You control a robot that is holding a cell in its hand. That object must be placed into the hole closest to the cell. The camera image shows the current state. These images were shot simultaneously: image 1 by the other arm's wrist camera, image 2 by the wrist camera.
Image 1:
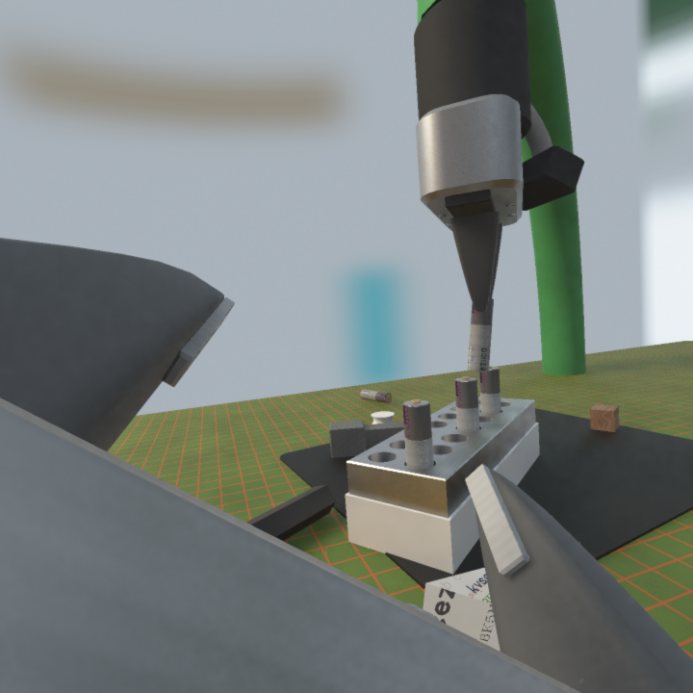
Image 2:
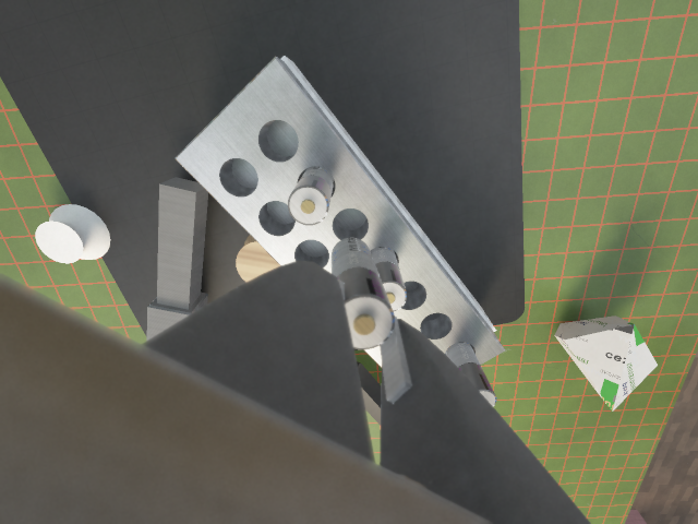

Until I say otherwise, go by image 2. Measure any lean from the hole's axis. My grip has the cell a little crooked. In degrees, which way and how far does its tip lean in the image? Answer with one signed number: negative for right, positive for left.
3°
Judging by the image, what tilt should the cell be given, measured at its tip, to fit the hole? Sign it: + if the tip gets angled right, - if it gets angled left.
3°
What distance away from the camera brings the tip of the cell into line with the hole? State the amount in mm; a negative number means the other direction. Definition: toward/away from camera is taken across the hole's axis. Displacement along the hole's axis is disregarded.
0.0
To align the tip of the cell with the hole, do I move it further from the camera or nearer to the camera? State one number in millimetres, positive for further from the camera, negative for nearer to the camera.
0.0
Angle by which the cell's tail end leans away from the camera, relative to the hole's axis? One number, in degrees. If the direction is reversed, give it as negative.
-6
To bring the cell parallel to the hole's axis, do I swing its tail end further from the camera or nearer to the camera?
further
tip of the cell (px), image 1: [478, 370]
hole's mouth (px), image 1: [480, 419]
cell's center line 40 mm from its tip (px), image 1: [482, 312]
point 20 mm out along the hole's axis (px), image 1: [479, 391]
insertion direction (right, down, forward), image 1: [0.08, 0.99, 0.08]
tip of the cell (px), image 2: [350, 256]
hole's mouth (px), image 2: [350, 226]
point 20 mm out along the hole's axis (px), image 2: [350, 242]
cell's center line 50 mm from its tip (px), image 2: [363, 323]
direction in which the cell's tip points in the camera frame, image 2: [-0.05, -0.32, 0.95]
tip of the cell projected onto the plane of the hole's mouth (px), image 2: [350, 225]
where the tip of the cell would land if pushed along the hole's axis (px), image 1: [480, 419]
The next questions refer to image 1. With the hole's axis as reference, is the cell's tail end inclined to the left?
no
